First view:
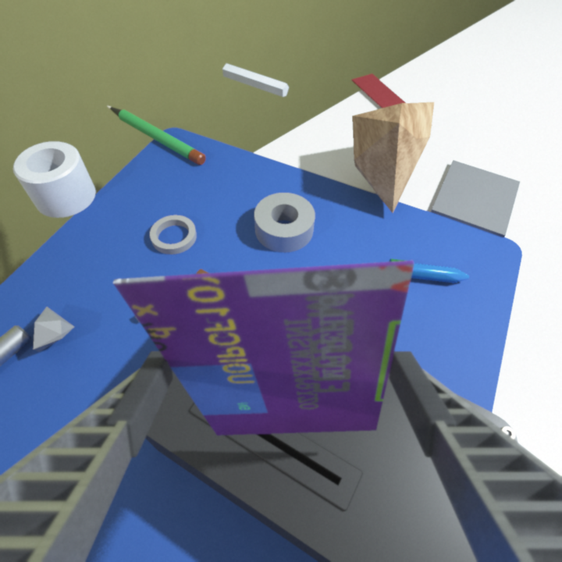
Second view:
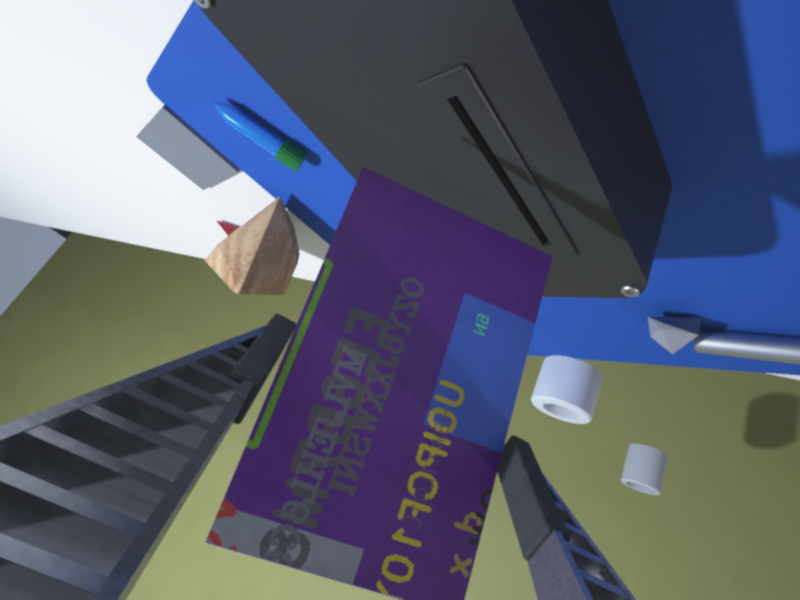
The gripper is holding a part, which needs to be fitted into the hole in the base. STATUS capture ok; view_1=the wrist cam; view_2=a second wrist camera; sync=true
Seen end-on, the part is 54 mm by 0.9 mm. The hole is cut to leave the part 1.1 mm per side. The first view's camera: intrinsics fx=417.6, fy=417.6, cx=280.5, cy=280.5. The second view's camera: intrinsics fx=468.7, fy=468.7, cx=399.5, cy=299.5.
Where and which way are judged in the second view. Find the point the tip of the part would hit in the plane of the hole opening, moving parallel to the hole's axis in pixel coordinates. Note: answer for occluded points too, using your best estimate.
[484, 163]
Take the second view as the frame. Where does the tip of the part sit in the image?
[461, 213]
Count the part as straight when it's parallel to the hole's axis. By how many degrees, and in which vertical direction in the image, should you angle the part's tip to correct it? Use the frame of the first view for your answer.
4° up
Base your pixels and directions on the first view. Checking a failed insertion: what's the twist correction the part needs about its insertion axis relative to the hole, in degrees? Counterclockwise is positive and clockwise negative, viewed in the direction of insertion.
-31°
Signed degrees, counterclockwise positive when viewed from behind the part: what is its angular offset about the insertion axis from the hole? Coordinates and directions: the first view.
+31
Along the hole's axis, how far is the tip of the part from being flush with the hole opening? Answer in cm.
1.76 cm
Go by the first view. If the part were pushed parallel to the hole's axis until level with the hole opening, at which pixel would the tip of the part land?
[293, 444]
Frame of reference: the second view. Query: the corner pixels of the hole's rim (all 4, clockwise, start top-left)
[446, 99], [456, 95], [551, 244], [542, 245]
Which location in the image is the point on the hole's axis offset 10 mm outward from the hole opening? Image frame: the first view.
[273, 433]
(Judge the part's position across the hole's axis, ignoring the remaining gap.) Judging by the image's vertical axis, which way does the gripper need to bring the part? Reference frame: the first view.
Up
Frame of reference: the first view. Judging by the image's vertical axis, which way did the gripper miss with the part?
Down
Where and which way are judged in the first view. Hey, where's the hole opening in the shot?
[273, 440]
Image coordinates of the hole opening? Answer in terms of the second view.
[505, 180]
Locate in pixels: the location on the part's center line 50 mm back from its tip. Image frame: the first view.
[280, 364]
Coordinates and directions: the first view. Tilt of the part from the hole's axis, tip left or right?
right
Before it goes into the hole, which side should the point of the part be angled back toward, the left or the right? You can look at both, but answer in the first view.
It should be angled back toward the left.
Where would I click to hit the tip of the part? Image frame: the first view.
[295, 431]
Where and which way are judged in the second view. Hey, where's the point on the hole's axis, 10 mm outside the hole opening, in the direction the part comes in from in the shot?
[493, 208]
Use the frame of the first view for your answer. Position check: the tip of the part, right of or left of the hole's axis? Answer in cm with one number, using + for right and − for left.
0.76
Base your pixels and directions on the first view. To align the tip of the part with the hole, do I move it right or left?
left
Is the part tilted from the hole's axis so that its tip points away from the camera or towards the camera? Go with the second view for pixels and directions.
towards
